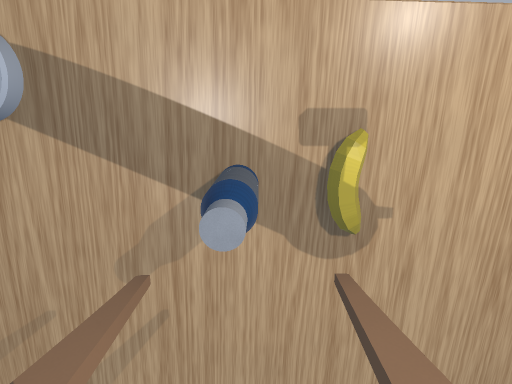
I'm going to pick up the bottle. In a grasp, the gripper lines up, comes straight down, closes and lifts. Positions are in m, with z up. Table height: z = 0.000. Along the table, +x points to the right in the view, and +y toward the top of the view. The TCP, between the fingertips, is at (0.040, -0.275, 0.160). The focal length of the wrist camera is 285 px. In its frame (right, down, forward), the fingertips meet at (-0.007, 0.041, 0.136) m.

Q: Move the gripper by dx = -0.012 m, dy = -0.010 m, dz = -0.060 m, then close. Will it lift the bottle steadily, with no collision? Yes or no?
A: No

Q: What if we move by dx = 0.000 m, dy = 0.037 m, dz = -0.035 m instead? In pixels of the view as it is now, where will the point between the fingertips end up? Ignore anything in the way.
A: (244, 186)

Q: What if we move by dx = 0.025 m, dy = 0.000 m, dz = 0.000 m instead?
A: (294, 278)

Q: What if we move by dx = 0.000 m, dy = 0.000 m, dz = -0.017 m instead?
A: (243, 261)

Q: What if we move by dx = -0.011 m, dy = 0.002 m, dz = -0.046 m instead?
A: (229, 236)
